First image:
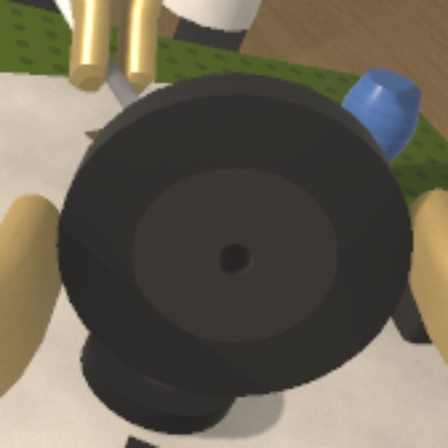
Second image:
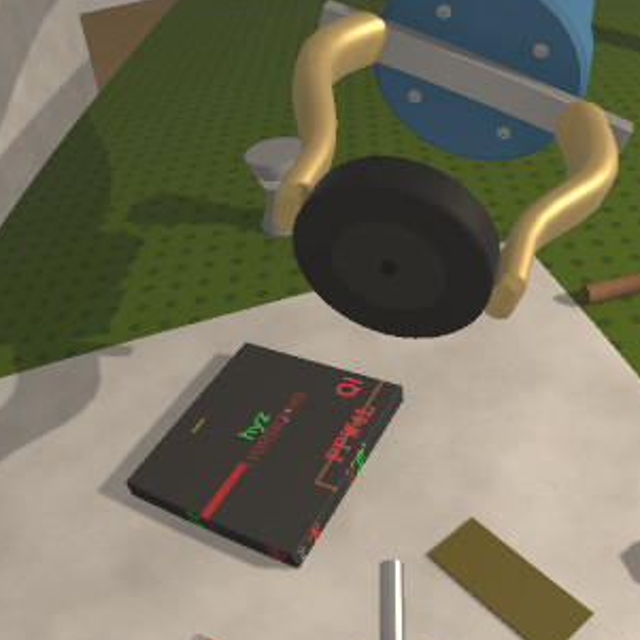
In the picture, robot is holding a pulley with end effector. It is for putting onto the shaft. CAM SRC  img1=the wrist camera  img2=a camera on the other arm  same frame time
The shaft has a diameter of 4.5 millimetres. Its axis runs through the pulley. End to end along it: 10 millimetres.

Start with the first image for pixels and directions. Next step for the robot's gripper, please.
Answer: Swing the pulley's rear end 18° right, pivoting on its leading end. Shift the pulley 1.0 mm left and 2.6 mm down in the image. Then guide it straight on.
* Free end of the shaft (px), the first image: [131, 104]
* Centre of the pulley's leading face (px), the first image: [234, 226]
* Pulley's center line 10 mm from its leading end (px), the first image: [235, 258]
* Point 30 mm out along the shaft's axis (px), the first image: [164, 152]
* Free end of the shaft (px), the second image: [391, 563]
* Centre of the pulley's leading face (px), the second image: [388, 268]
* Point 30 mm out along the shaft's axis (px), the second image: [390, 423]
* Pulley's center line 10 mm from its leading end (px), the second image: [400, 241]
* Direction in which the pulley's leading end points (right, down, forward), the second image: [-0.28, 0.72, -0.63]
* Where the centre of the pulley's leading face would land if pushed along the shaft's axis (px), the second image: [389, 559]
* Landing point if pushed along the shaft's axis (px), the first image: [136, 92]
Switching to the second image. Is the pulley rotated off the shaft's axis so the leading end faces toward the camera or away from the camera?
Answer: Toward
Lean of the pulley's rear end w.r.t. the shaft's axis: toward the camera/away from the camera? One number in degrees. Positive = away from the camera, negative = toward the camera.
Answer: 5
